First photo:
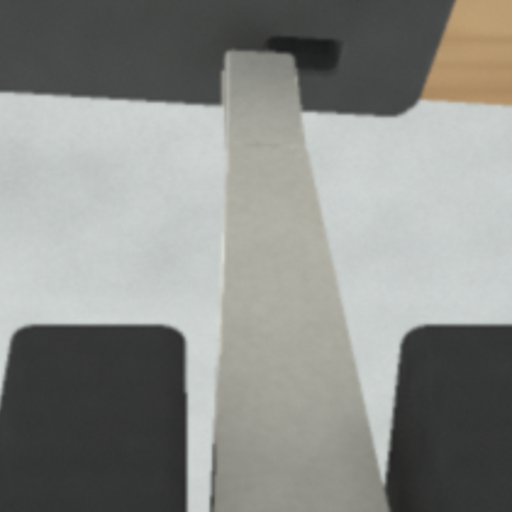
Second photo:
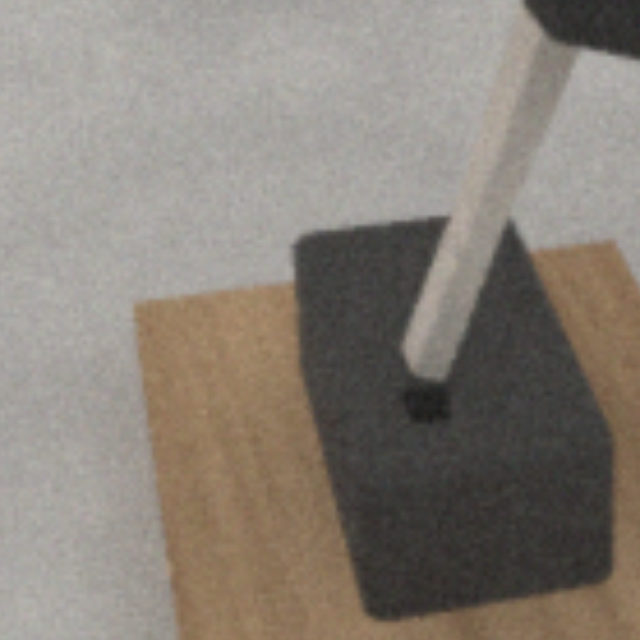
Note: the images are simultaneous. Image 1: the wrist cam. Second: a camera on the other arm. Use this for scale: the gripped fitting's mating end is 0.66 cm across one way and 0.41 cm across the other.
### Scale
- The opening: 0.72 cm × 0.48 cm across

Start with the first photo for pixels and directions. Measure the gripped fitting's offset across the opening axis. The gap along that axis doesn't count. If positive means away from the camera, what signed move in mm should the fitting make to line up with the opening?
+1.1 mm
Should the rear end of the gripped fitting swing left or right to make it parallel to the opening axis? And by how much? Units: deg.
2° left
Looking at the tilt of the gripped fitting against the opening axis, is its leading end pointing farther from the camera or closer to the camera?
farther
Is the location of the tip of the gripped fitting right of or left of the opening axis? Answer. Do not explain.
left
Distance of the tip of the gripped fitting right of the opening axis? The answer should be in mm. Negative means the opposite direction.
-4.3
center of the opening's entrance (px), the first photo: [303, 56]
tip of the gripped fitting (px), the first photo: [258, 70]
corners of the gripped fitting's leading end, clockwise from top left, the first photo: [225, 49], [295, 53], [290, 90], [221, 86]
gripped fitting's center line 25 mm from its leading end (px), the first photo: [271, 229]
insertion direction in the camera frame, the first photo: [0.02, -0.80, 0.60]
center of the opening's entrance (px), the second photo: [428, 402]
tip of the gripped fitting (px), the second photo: [423, 363]
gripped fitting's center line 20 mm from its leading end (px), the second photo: [481, 209]
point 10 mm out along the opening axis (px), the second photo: [425, 326]
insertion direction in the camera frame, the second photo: [-0.04, 0.90, 0.44]
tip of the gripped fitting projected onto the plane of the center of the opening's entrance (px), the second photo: [424, 380]
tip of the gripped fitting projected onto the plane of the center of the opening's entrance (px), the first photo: [257, 50]
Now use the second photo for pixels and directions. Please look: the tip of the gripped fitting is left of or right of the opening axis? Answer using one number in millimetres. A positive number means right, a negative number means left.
-0.3
